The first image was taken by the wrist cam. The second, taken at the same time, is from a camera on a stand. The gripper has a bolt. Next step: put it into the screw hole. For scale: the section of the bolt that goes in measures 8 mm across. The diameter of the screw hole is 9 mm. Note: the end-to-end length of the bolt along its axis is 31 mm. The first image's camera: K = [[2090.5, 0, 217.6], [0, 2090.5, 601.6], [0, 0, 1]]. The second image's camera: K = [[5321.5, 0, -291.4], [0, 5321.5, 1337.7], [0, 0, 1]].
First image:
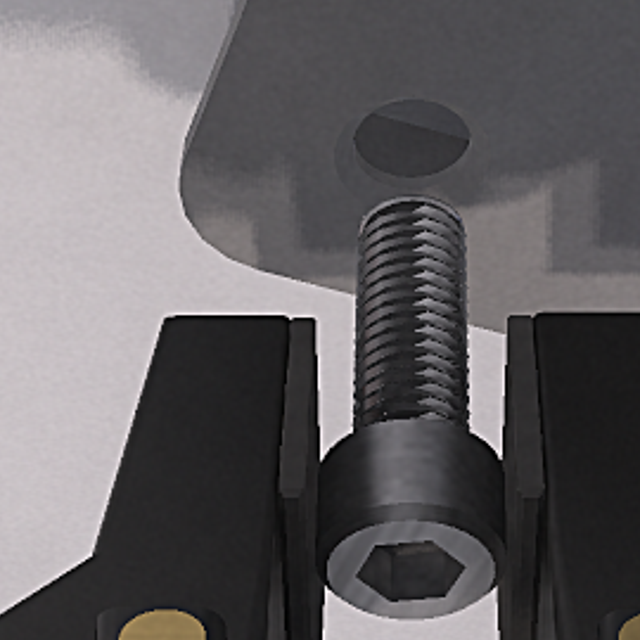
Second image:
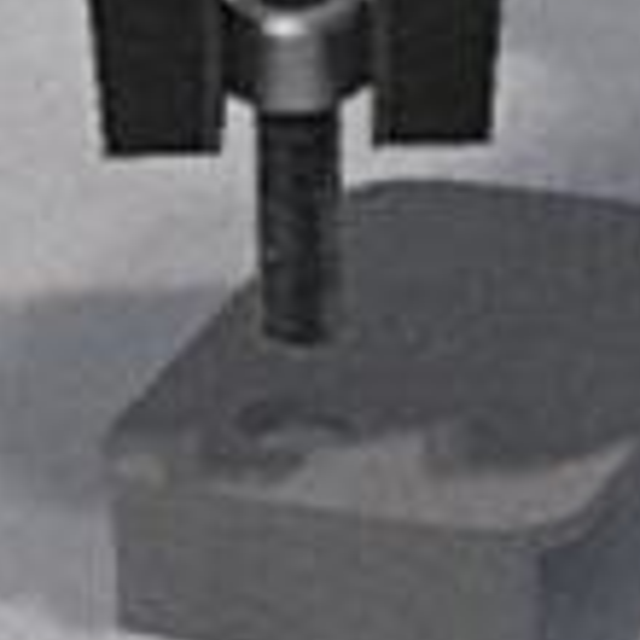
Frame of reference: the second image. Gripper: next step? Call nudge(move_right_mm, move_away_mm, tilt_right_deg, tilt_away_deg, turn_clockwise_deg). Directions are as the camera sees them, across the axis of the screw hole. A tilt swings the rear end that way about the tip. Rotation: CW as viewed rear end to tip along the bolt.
nudge(0.0, -0.3, 0, 0, 0)
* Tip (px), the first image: (411, 231)
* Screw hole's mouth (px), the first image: (412, 157)
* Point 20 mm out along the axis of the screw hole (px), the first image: (411, 355)
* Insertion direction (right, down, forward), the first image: [0.06, -0.81, 0.58]
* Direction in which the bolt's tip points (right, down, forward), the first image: [0.06, -0.81, 0.58]
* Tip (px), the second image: (301, 334)
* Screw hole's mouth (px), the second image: (302, 421)
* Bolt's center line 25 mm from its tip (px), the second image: (296, 63)
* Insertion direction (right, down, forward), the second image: [0.08, 0.82, 0.57]
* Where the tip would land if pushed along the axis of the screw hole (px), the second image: (302, 419)
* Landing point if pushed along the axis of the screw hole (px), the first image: (411, 153)
